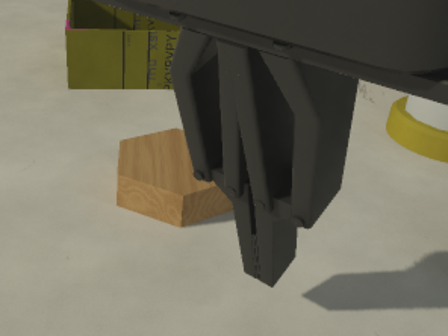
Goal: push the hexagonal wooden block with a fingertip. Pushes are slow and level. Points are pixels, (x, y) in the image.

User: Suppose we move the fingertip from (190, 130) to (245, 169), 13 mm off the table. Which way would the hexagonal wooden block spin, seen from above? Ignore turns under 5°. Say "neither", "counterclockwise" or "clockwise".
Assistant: clockwise
